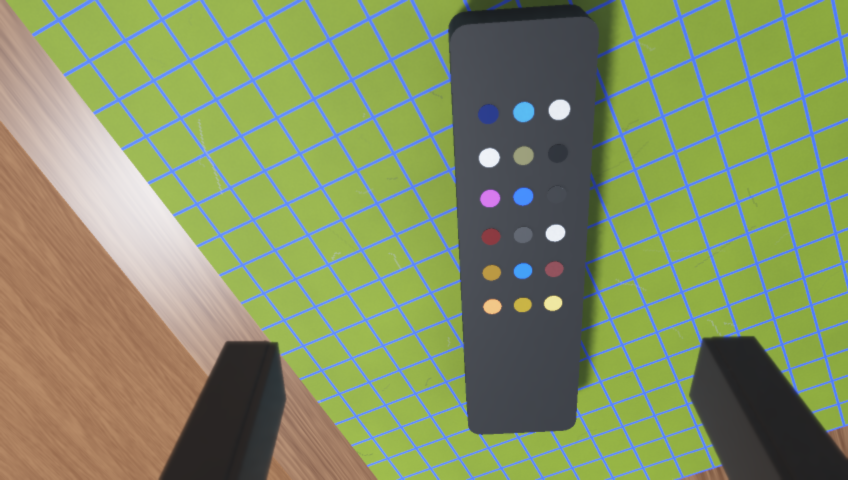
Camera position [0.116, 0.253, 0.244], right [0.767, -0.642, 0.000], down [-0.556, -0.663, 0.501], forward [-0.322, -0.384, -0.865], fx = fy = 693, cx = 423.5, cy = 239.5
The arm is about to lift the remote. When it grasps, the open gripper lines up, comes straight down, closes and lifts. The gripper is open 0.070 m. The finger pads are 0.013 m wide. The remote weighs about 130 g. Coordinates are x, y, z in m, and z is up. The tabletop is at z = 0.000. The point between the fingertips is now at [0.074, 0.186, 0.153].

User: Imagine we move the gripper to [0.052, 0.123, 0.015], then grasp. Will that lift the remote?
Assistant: Yes.

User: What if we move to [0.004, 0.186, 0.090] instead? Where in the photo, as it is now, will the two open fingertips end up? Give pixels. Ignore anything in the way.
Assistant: [147, 344] and [395, 342]

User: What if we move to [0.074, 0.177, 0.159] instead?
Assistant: [317, 427] and [734, 424]
